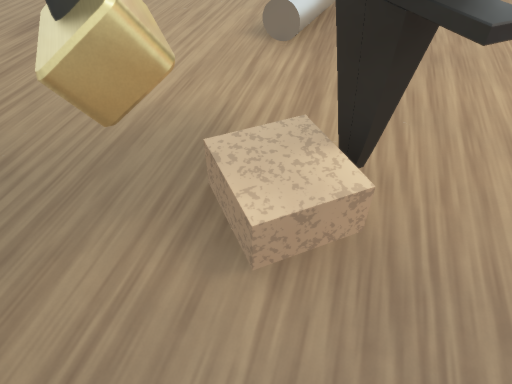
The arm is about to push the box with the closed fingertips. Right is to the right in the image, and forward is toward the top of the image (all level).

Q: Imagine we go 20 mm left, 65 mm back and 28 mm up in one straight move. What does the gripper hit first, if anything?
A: The box
